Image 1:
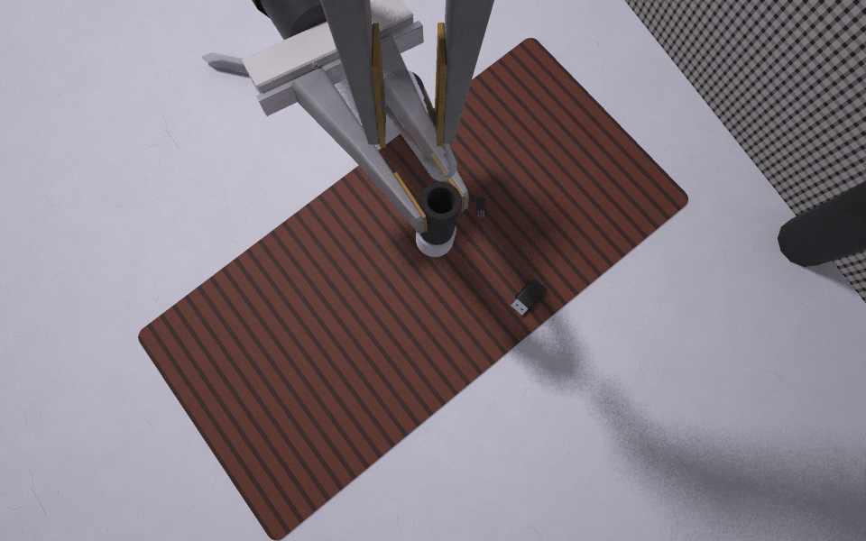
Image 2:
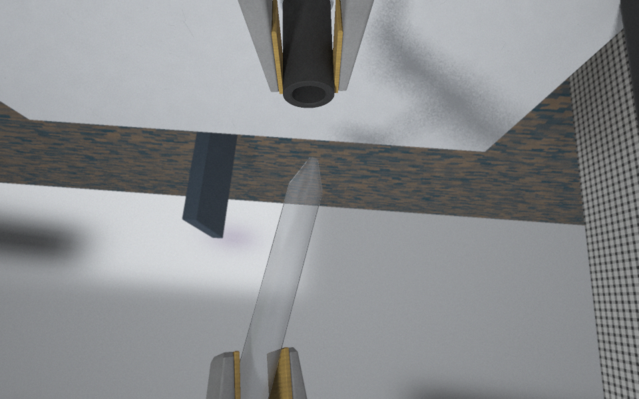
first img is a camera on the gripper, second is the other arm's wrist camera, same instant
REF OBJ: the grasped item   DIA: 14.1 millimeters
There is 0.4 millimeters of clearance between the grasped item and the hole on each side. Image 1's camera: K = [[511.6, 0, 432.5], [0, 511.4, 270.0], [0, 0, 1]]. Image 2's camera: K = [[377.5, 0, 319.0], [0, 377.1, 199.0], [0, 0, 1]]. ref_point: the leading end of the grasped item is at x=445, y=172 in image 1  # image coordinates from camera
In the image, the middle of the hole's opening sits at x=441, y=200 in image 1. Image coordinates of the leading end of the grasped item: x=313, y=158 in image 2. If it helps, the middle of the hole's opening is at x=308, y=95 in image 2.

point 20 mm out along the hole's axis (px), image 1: x=443, y=185
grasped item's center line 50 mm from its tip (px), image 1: x=429, y=143
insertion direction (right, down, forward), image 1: [-0.05, 0.24, 0.97]
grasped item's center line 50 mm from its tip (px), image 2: x=281, y=279
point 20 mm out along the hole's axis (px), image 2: x=309, y=138
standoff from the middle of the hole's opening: 30.1 mm
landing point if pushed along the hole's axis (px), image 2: x=312, y=93
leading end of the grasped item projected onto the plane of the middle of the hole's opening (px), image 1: x=441, y=195
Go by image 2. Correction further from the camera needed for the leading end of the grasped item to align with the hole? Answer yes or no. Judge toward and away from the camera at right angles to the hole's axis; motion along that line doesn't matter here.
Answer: yes
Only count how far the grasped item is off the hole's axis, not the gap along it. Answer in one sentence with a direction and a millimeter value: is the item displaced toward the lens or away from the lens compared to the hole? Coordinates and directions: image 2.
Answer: It is displaced 2.2 mm toward the lens.
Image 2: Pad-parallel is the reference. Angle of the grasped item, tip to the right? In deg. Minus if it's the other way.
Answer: 11
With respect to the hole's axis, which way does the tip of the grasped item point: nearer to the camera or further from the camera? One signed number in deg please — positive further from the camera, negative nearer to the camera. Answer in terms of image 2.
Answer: -4
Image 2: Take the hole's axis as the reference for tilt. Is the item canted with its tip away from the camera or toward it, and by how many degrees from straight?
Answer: Tip toward the camera, 4°
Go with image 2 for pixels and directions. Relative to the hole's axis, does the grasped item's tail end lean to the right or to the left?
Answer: left
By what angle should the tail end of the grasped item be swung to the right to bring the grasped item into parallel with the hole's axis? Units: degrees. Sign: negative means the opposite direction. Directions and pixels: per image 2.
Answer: 16
